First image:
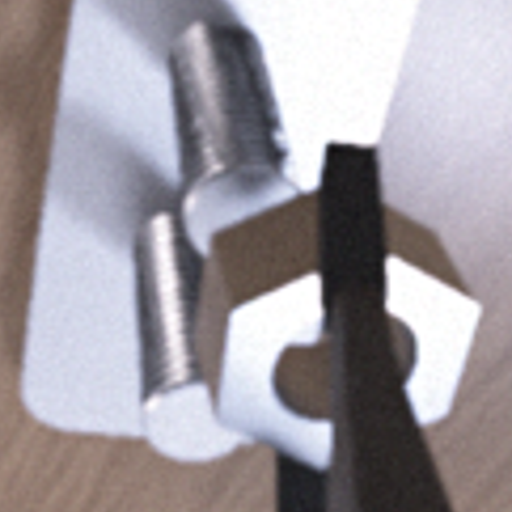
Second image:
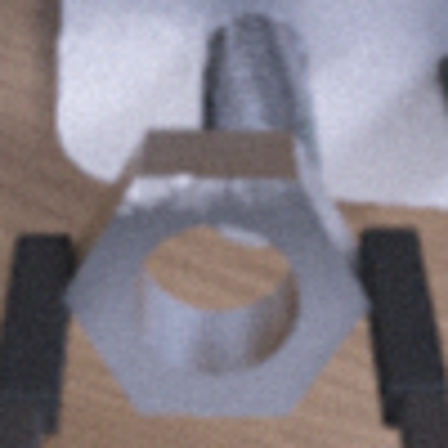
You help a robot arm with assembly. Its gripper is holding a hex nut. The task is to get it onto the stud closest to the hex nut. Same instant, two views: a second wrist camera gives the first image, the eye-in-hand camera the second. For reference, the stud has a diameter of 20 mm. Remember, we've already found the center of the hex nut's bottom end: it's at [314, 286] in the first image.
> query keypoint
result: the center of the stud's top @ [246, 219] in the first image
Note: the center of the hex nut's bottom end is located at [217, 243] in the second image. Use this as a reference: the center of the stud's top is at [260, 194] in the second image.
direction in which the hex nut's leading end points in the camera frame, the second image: [0.02, -0.34, 0.94]
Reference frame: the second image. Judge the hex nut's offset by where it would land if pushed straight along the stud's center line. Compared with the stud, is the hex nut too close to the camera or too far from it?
Too close
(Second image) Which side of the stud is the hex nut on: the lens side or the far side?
the lens side
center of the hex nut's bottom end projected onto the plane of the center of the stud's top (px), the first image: [290, 187]
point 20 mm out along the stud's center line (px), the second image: [263, 263]
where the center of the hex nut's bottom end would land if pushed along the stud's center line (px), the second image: [219, 157]
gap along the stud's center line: 25.1 mm
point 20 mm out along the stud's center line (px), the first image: [260, 297]
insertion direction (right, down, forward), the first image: [-0.14, -0.55, 0.82]
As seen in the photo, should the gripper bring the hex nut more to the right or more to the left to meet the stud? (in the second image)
It should bring it more to the right.
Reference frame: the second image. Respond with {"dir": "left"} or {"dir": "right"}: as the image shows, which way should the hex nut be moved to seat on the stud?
{"dir": "right"}
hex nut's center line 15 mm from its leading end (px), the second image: [216, 295]
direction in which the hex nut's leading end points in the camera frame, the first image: [-0.24, -0.55, 0.80]
